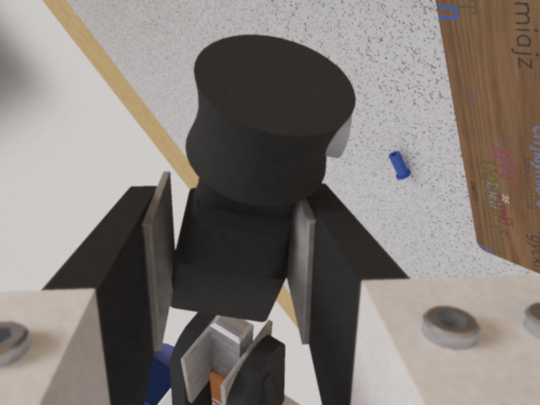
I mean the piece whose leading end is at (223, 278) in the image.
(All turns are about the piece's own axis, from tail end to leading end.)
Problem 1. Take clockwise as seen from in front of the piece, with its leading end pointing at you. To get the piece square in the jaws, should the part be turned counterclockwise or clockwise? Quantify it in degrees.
8° clockwise

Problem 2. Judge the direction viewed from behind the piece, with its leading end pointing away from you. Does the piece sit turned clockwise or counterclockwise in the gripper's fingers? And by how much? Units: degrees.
8° clockwise
